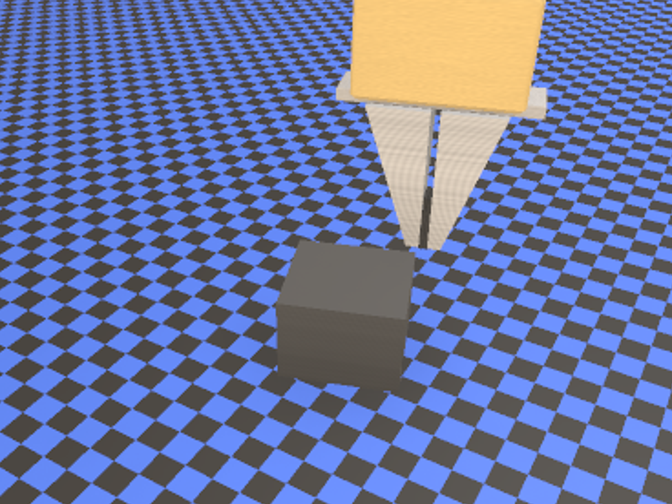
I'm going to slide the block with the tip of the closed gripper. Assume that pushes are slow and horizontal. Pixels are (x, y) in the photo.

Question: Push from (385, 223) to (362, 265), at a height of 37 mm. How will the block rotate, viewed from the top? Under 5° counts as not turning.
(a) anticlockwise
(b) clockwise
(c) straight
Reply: c
